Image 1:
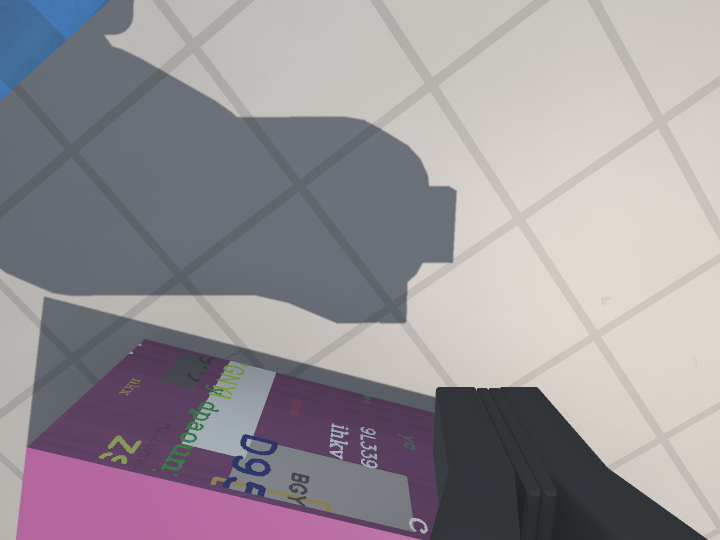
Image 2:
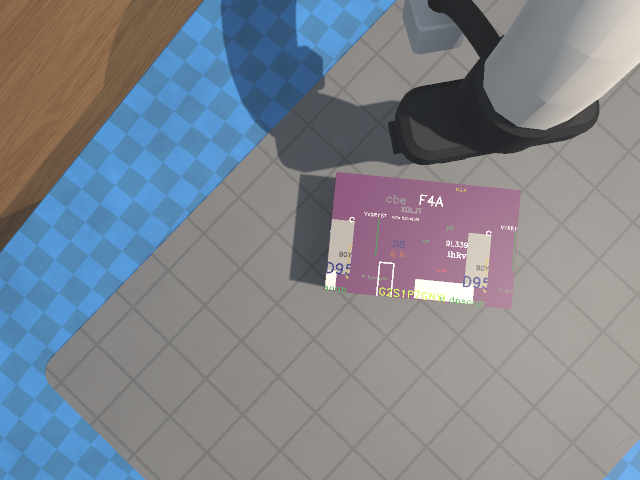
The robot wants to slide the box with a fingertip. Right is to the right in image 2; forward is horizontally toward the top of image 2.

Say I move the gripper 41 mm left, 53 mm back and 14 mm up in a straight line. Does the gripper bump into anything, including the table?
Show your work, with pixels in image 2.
Path of the gripper's tip: (450, 151) to (405, 212)
Height above the table: 50 mm to 63 mm
After 21 mm, a finger hits the box at (427, 181).
Answer: Yes.
